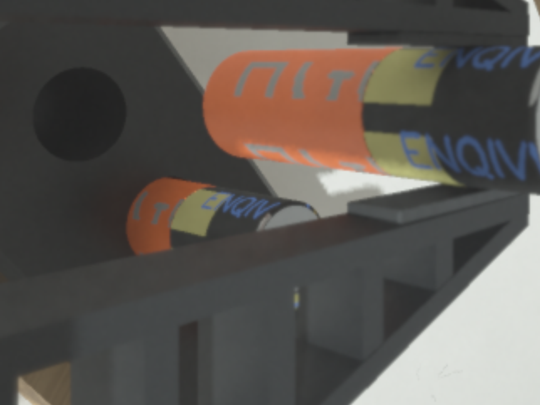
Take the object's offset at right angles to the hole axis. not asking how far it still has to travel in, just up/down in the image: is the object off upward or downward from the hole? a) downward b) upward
b
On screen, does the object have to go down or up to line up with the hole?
Down
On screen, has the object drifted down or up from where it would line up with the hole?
Up
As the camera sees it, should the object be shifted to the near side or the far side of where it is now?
the near side
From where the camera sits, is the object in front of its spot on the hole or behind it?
behind
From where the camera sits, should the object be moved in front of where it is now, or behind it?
in front
